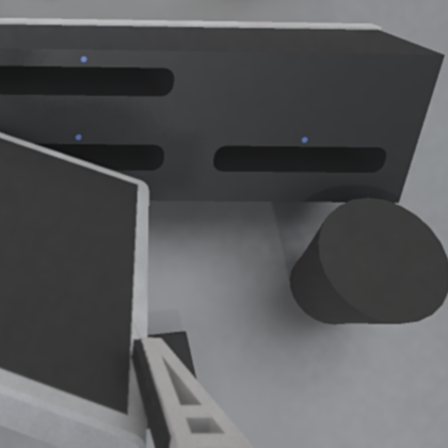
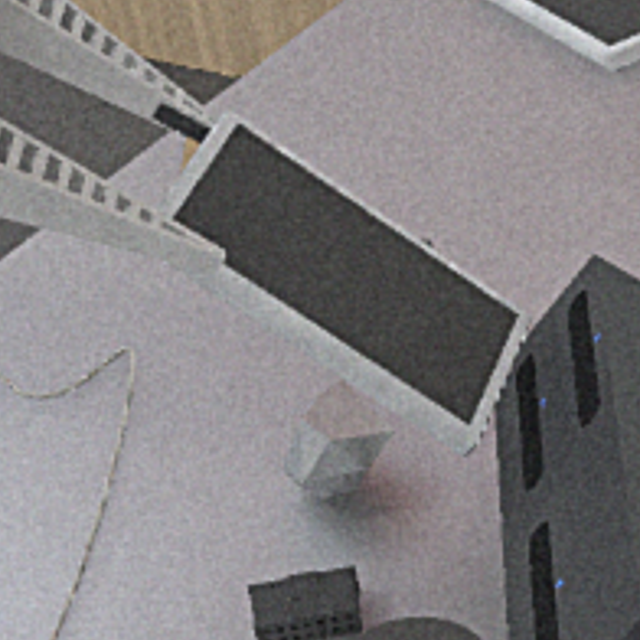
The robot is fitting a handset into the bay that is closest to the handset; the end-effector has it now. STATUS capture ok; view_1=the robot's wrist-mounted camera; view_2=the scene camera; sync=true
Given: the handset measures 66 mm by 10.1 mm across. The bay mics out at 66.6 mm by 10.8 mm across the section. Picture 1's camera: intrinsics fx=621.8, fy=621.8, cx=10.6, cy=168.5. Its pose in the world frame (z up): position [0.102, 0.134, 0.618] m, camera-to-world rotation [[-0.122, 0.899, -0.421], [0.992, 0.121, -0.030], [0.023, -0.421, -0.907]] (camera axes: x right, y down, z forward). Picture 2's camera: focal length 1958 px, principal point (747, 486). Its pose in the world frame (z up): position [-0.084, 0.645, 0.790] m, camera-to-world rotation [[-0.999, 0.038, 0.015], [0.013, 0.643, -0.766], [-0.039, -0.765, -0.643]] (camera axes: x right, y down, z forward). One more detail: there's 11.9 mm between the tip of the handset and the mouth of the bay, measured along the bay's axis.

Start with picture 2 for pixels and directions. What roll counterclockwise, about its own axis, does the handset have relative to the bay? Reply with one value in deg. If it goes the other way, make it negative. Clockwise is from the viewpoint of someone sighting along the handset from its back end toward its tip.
-14.5
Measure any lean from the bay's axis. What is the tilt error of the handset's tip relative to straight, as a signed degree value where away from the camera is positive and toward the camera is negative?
-10.7°
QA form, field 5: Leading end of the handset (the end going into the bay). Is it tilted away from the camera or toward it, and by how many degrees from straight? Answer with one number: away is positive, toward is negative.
-10.7°
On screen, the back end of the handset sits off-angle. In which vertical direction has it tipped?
Up
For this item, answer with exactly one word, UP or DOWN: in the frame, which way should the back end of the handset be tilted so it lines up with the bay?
DOWN
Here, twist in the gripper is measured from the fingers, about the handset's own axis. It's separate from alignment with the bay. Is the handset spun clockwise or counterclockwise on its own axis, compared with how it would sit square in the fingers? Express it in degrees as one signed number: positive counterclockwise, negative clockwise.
-14.5
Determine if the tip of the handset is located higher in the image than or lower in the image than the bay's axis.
higher
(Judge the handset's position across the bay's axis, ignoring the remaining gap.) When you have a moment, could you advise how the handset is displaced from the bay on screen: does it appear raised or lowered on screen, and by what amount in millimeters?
Raised, 5.5 mm
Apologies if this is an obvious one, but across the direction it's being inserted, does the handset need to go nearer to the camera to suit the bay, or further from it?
nearer
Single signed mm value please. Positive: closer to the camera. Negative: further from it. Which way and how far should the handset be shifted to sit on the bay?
5.8
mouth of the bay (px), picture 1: (77, 157)
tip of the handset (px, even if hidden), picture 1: (59, 165)
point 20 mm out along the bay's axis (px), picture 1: (83, 179)
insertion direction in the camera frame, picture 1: [-0.01, -0.41, 0.91]
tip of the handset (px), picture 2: (500, 386)
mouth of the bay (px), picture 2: (529, 420)
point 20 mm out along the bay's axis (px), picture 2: (476, 393)
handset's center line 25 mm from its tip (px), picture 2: (435, 342)
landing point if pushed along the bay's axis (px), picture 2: (531, 401)
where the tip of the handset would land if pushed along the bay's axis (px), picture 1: (56, 152)
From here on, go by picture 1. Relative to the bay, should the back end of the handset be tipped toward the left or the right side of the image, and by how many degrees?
Toward the right side, 12.0 degrees
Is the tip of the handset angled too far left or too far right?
Too far right
